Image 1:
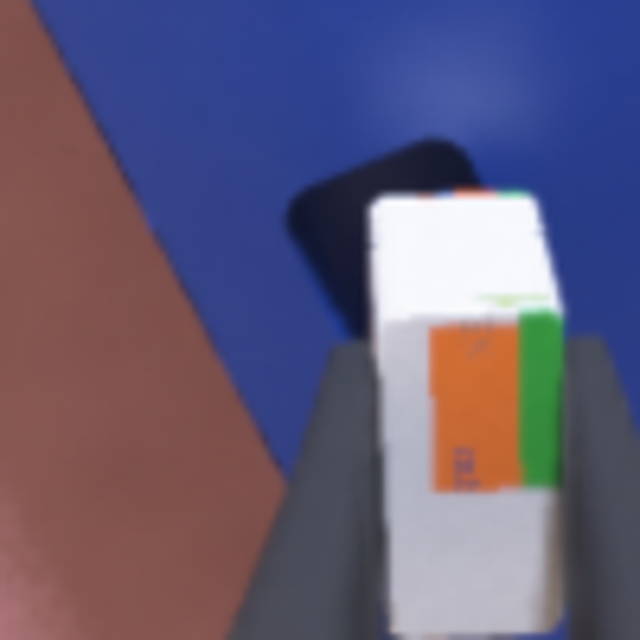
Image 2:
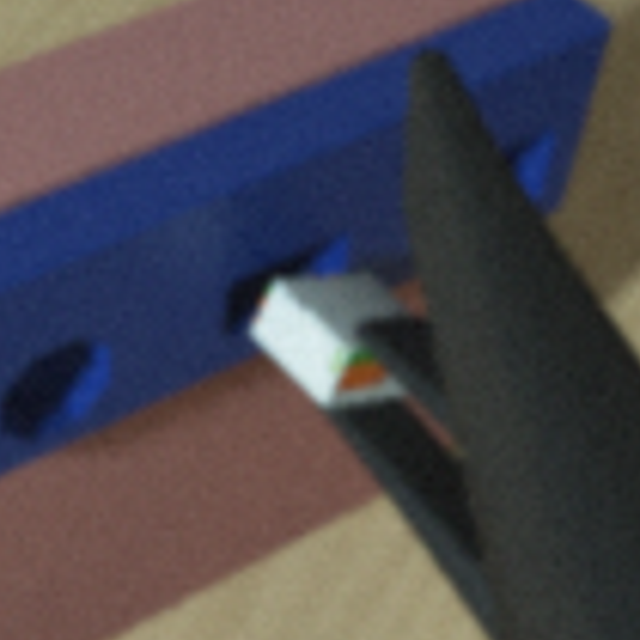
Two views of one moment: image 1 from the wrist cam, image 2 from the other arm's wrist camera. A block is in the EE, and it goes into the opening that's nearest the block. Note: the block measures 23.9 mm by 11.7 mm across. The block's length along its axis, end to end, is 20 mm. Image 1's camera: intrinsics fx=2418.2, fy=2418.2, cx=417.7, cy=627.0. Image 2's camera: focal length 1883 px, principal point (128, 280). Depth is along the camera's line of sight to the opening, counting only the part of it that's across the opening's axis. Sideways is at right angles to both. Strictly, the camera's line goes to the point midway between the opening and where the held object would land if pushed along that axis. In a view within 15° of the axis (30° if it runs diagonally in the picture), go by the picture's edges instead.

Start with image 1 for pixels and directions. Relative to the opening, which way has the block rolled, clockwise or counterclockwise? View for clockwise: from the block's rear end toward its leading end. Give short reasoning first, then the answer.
Across its leading end, its midline runs from (375, 356) to (536, 349)
Matched to the opening, that would run from (382, 384) to (530, 321)
So it's rolled about 22° clockwise
Answer: Clockwise
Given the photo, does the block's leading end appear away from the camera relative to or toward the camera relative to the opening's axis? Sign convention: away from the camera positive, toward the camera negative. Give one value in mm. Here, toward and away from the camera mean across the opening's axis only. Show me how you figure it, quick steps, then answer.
Image 1: leading end at (455, 352), opening at (436, 321)
Image 2: leading end at (310, 302), opening at (286, 284)
Let g be the gap along the axis, d the offset away from image 1's camera, and s the offset to the right in image 1
s ≈ 1.4 mm
In image 1 it looks 2.2 mm out along the axis: 0.41 g + 0.91 d - 0.01 s = 2.2
In image 2 it looks 5.2 mm out along the axis: 0.86 g + 0.43 d - 0.28 s = 5.2
Solving: g = 6.8 mm, d = -0.6 mm
Answer: -0.6
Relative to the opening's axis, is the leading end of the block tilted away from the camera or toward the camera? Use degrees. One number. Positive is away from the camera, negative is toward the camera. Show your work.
If it were straight, the block would be seen about 25° from end-on
It's seen about 24° from end-on
Its rear end leans 25 - 24 = 1° toward the camera, so its leading end points away from the camera
Answer: 1
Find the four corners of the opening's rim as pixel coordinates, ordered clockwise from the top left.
(270, 202), (455, 124), (594, 433), (419, 501)
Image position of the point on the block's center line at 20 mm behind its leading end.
(473, 477)
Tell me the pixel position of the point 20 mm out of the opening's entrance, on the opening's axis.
(435, 443)
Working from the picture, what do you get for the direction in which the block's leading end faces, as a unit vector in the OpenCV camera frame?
[-0.04, -0.50, 0.86]
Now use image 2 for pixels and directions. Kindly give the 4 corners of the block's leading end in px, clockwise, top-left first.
(273, 280), (370, 270), (345, 323), (248, 335)
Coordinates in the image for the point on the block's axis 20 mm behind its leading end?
(383, 372)
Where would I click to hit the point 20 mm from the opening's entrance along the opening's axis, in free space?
(355, 356)
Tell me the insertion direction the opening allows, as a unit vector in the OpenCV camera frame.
[-0.55, -0.62, 0.57]
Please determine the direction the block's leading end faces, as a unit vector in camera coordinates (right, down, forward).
[-0.55, -0.58, 0.60]
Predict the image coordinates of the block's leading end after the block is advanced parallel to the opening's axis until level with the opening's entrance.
(287, 278)
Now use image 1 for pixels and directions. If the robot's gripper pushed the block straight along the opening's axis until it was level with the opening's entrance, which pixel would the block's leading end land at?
(455, 313)
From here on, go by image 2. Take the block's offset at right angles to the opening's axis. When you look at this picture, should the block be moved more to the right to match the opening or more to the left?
left
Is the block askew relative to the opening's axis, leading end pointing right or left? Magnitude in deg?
Left, 2 degrees
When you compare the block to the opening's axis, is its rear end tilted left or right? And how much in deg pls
Right, 2 degrees
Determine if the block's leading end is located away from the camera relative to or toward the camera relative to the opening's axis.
Toward
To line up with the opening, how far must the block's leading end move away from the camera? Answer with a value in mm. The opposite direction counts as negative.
1.3
